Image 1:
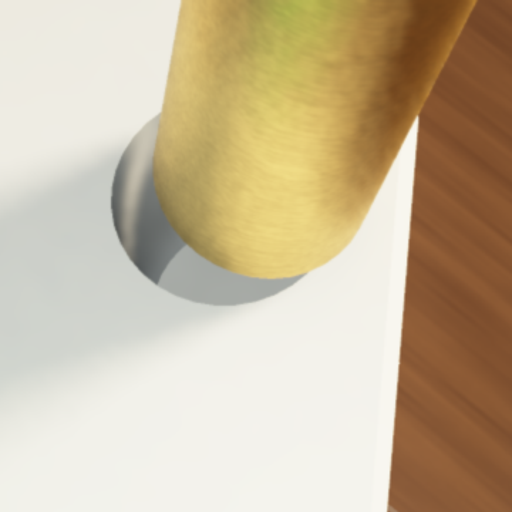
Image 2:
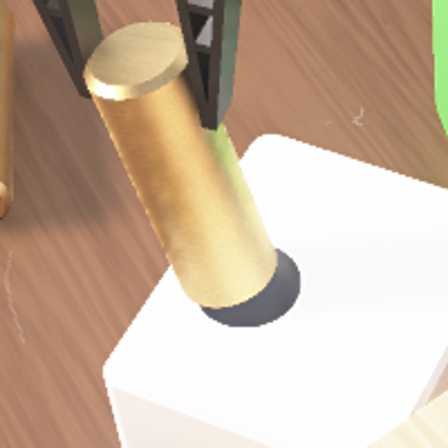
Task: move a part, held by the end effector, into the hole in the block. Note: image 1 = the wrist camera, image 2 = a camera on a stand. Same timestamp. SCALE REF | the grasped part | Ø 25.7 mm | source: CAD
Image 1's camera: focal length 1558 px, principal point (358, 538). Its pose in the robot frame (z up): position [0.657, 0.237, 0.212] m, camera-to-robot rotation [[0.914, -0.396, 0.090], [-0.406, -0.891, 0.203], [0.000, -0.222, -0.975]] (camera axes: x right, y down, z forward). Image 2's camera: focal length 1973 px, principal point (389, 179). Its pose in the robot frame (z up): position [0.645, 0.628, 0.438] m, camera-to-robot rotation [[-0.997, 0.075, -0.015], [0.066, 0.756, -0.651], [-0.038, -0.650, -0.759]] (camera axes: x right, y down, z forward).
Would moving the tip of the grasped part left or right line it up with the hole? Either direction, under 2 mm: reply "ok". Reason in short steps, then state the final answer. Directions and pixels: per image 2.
Tip at (230, 273), hole at (247, 284)
Gap along the axis ≈ 3.2 mm
Pushed straight in, it lands at (231, 281)
Its miss has a component of 15.3 px left
Scale that way ≈ 3.92 px/mm
Offset = 15.3 / 3.92 = 3.9 mm
=> right
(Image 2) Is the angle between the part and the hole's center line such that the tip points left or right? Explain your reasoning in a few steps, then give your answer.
Tip at (230, 273)
50 mm back along its center line: (170, 136)
If it were straight, that would be at (209, 143)
The difference has a component of 37.4 px left
At about 4.25 px/mm, that's 37.4 / 4.25 = 8.8 mm
Its top leans asin(8.8 / 50) = 10° that way, so its tip points right
=> right
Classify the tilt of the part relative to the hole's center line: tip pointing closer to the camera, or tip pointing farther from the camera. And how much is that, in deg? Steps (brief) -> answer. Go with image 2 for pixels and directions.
Tip at (230, 273)
50 mm back along its center line: (170, 136)
If it were straight, that would be at (209, 143)
The difference has a component of 16.5 px farther from the camera
At about 3.13 px/mm, that's 16.5 / 3.13 = 5.3 mm
Its top leans asin(5.3 / 50) = 6° that way, so its tip points closer to the camera
=> closer, 6°
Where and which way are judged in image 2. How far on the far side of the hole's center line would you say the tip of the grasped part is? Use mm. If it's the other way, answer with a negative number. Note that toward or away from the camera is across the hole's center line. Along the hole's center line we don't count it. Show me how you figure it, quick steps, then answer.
Image 2: tip at (230, 273), hole at (247, 284)
Image 1: tip at (260, 182), hole at (226, 197)
Let g be the gap along the axis, d the offset away from image 2's camera, and s the offset to the right in image 2
s ≈ -3.9 mm
In image 2 it looks 3.4 mm out along the axis: 0.62 g + 0.79 d = 3.4
In image 1 it looks 1.0 mm out along the axis: 0.43 g - 0.85 d - 0.29 s = 1.0
Solving: g = 3.2 mm, d = 1.8 mm
=> 1.8
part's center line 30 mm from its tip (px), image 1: (304, 51)
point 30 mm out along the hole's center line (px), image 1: (201, 67)
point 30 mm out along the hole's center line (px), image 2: (236, 209)
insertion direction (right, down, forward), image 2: [0.04, 0.65, 0.76]
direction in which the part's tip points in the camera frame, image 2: [0.23, 0.69, 0.69]
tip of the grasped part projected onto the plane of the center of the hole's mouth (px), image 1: (262, 194)
